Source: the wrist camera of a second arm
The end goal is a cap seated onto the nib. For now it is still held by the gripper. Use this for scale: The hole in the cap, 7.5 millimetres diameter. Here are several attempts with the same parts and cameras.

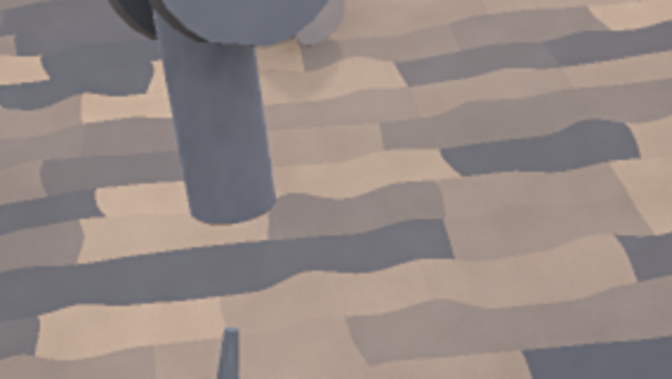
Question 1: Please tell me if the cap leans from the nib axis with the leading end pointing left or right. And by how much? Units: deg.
Right, 12°
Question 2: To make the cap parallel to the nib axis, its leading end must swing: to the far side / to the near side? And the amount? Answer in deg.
Near side, 14°
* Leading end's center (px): (233, 207)
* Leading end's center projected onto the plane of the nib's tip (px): (225, 324)
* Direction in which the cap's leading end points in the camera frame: [0.16, 0.89, 0.44]

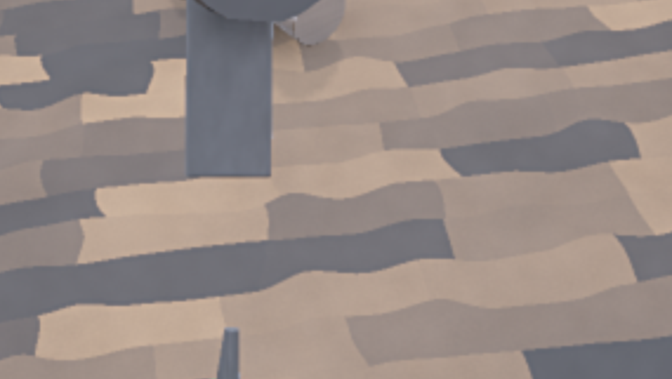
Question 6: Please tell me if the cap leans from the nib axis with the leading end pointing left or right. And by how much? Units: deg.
Right, 3°
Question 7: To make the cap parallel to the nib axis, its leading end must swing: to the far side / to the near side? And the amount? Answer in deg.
Far side, 8°
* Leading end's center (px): (228, 177)
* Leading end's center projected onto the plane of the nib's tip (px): (218, 319)
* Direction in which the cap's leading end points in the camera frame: [-0.01, 1.00, 0.07]

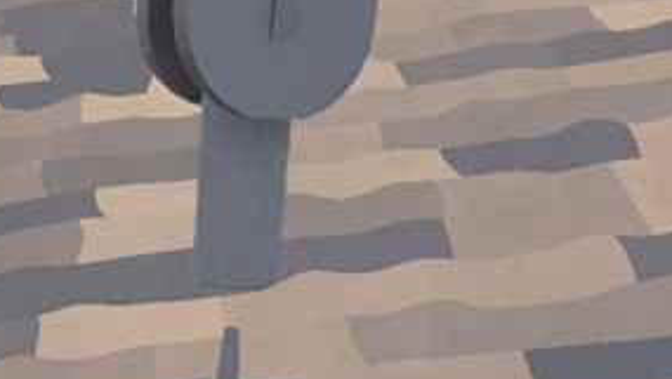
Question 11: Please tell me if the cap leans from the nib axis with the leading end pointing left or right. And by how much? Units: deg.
0°
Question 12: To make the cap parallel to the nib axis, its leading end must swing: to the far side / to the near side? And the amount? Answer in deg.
0°
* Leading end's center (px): (235, 279)
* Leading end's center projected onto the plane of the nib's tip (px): (231, 329)
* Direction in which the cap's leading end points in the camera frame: [-0.06, 0.97, 0.22]
